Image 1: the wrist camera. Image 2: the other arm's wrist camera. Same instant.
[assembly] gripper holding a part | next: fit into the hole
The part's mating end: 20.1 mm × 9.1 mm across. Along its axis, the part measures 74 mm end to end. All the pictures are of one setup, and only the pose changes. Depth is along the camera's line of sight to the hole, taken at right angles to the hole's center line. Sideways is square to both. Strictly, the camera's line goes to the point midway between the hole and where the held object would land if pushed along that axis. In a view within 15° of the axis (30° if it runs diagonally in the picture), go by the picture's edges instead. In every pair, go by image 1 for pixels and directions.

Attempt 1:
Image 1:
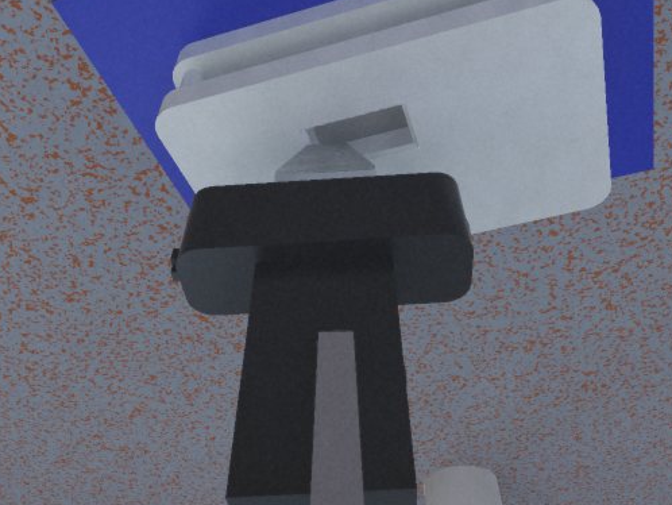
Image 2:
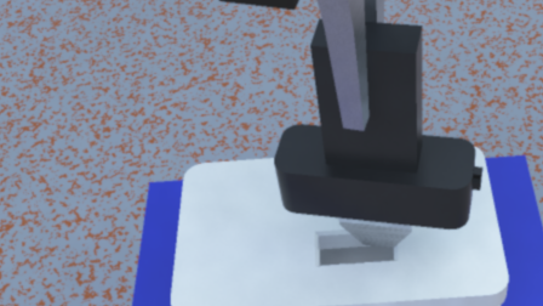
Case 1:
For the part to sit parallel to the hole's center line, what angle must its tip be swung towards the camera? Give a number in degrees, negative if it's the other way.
3
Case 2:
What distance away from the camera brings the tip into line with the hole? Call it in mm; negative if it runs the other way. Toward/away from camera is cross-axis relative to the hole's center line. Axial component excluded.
0.5
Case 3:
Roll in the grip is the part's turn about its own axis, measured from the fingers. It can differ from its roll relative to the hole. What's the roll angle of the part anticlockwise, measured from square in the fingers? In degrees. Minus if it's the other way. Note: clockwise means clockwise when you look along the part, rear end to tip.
4
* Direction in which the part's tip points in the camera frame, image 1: [-0.02, -0.59, 0.81]

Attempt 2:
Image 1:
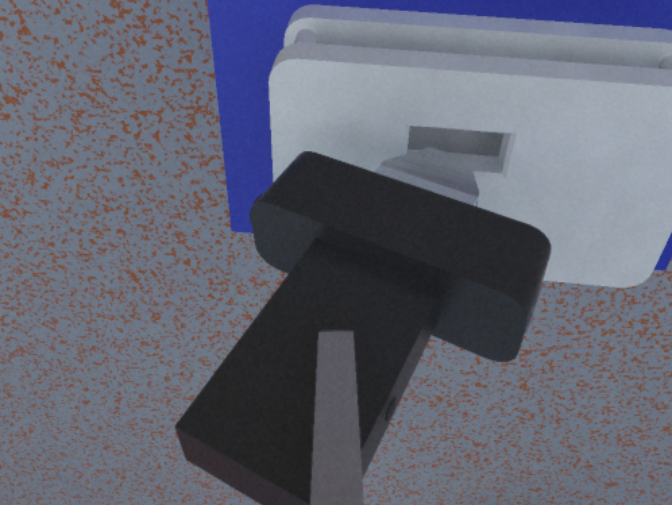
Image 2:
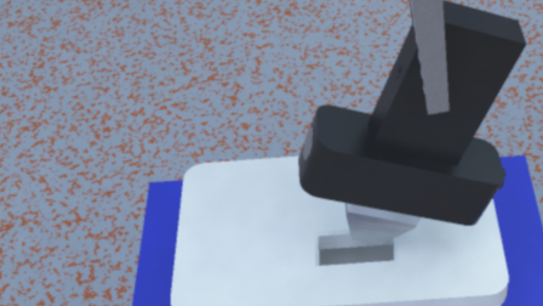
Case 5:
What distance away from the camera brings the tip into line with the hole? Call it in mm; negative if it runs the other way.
5.2
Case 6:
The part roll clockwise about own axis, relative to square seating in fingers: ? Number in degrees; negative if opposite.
0
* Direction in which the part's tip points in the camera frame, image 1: [0.46, -0.54, 0.70]

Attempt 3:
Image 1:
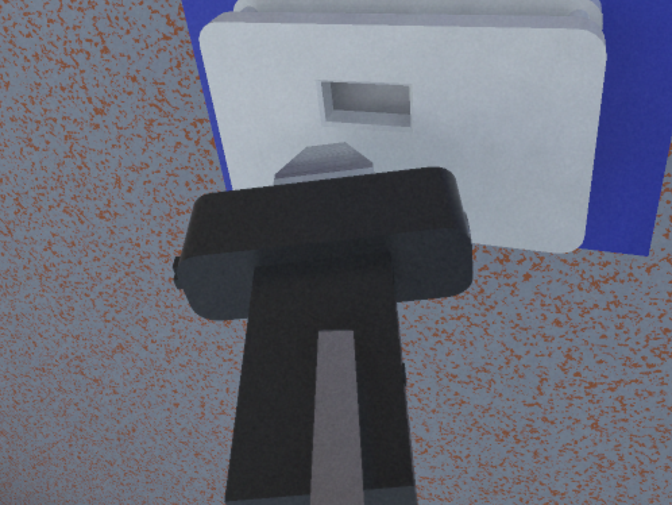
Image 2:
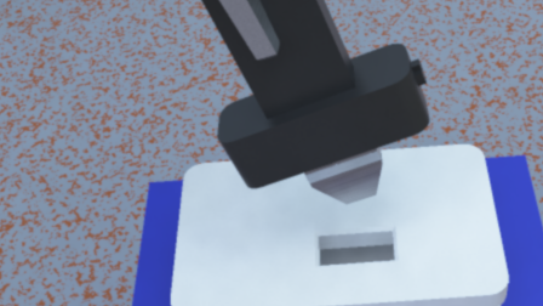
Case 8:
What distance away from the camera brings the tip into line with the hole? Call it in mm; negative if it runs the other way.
-1.2
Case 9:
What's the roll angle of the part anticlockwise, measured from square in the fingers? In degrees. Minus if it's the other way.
8
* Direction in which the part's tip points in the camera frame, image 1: [-0.02, -0.59, 0.81]

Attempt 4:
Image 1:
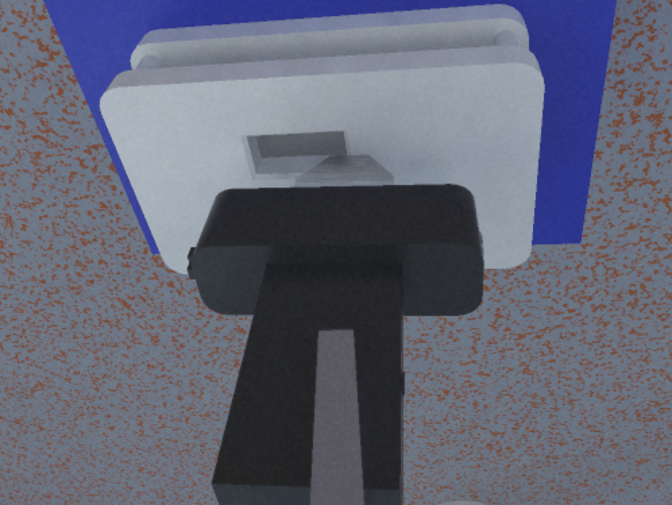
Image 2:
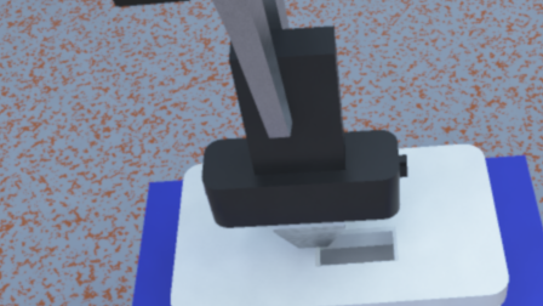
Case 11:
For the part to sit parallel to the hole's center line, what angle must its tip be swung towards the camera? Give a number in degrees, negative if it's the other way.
3
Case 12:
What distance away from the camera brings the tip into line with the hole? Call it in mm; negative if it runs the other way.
3.3
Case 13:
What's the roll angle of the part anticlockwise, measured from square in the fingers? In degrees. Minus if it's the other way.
6
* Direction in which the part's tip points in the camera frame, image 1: [0.08, -0.55, 0.83]

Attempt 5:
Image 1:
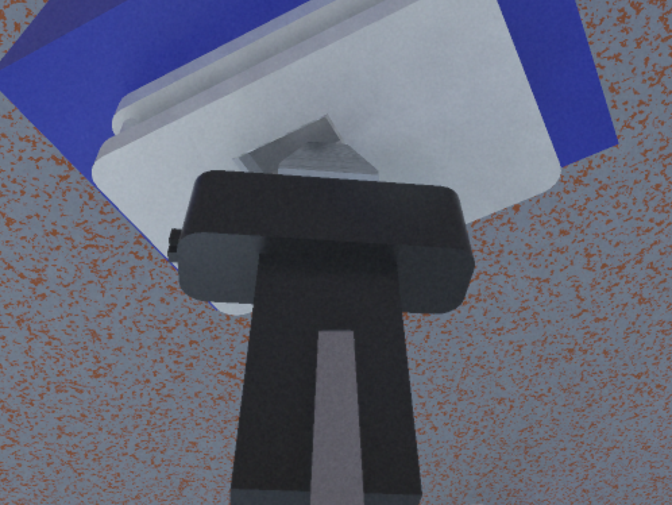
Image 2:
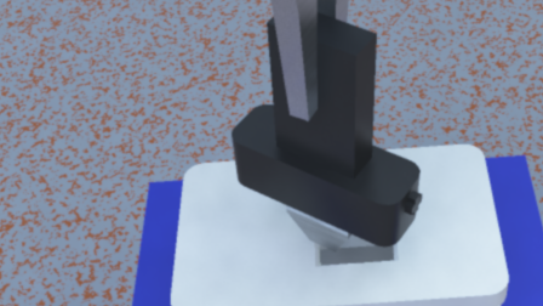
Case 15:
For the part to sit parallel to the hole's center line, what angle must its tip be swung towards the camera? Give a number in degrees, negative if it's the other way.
-2
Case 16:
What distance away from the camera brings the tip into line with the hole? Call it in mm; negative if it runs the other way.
4.1
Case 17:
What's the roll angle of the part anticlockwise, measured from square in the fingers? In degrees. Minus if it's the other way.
-6
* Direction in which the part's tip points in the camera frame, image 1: [-0.02, -0.59, 0.81]
